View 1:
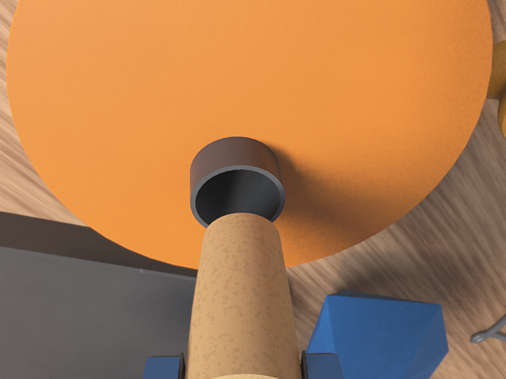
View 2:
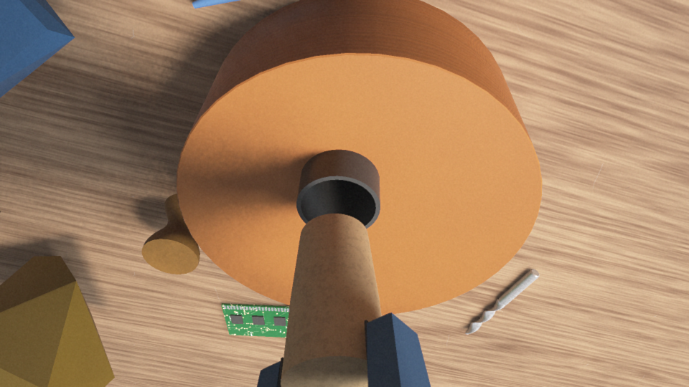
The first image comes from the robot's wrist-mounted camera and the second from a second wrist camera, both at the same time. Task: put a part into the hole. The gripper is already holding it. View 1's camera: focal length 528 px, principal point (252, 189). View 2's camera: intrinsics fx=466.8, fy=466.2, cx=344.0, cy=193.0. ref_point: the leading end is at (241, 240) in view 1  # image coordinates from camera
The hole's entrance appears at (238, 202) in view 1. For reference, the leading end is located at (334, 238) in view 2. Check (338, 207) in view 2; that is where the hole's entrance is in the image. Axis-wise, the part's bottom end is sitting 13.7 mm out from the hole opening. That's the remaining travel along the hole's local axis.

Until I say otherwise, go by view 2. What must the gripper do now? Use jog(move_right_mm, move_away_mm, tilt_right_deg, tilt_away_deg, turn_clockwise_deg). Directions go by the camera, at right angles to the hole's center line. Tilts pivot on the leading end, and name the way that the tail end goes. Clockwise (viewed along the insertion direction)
jog(0.6, 0.8, -3, 2, 0)
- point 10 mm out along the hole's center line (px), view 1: (240, 227)
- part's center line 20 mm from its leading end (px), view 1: (242, 303)
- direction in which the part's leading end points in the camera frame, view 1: [-0.02, -0.66, 0.75]
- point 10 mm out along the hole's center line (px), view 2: (336, 231)
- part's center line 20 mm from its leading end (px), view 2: (334, 293)
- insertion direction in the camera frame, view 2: [0.04, -0.68, 0.73]
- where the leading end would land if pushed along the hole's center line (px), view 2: (336, 205)
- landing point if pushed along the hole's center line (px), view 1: (237, 205)
